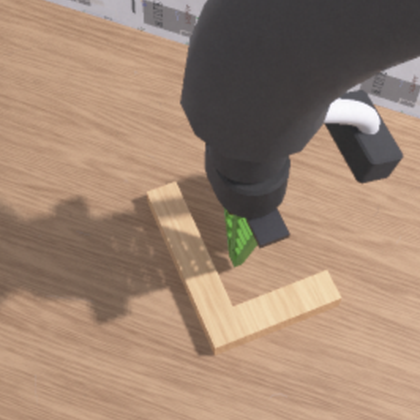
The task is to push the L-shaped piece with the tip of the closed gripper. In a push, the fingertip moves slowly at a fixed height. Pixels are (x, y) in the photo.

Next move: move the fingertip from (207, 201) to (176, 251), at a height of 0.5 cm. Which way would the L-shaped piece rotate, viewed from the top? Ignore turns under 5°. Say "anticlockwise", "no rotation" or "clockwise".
anticlockwise
